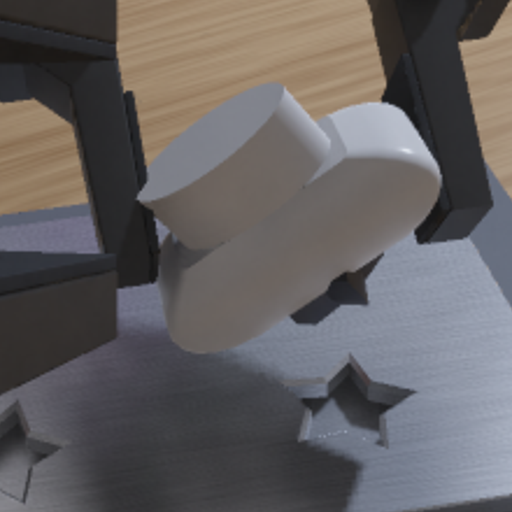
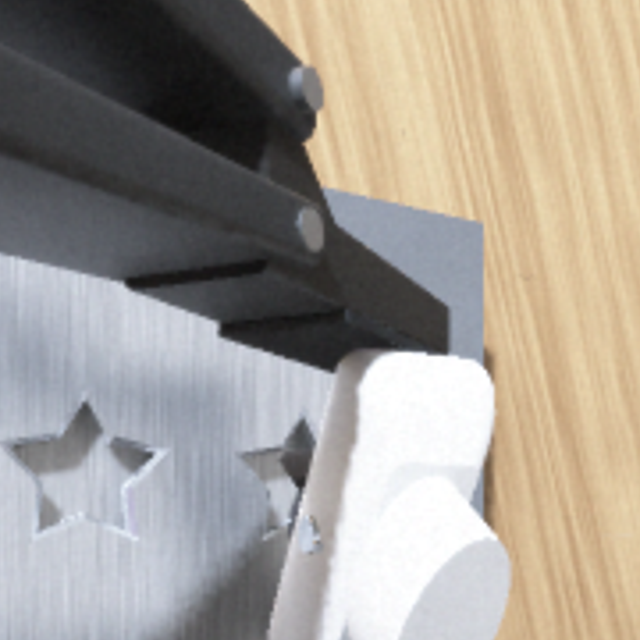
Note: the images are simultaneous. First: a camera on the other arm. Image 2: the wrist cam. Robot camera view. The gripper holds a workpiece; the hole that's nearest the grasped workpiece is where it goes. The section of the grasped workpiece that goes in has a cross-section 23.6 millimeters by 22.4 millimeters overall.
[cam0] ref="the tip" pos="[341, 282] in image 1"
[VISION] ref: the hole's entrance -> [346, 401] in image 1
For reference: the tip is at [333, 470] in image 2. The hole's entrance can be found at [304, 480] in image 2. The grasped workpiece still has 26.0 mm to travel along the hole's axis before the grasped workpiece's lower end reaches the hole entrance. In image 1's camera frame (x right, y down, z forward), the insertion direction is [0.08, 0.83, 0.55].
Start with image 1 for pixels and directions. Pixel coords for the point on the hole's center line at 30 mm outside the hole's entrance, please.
[348, 285]
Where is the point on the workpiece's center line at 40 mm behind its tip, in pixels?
[220, 156]
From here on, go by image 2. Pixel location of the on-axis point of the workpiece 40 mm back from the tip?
[435, 619]
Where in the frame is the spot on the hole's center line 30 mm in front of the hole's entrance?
[374, 472]
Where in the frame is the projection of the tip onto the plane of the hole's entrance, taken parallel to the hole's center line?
[276, 478]
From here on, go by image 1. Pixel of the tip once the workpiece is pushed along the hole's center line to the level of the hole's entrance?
[339, 381]
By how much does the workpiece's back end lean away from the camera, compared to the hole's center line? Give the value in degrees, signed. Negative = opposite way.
-11.0
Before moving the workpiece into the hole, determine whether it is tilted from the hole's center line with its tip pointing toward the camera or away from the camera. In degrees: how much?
away, 11.0°
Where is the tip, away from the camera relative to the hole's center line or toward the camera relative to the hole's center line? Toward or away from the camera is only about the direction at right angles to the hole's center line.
away
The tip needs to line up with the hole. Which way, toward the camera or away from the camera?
toward
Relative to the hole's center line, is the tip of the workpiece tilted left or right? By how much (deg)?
right, 32.5°
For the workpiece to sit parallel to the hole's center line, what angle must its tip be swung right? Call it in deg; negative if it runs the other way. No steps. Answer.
-32.5
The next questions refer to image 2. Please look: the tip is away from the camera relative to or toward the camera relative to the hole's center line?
toward
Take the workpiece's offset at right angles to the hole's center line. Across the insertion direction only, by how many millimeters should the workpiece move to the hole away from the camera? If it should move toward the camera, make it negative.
+5.6 mm
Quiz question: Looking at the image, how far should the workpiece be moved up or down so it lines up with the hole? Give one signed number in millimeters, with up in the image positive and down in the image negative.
-1.2 mm
